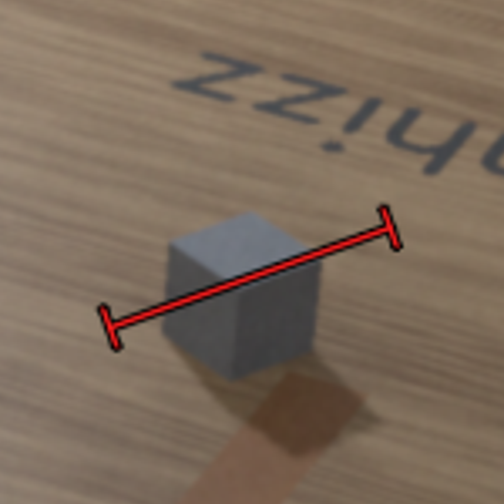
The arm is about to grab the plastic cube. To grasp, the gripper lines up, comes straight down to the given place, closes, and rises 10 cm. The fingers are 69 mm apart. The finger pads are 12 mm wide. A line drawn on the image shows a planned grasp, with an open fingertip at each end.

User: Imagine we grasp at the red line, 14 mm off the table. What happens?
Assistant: It's held firmly, and lifts cleanly.
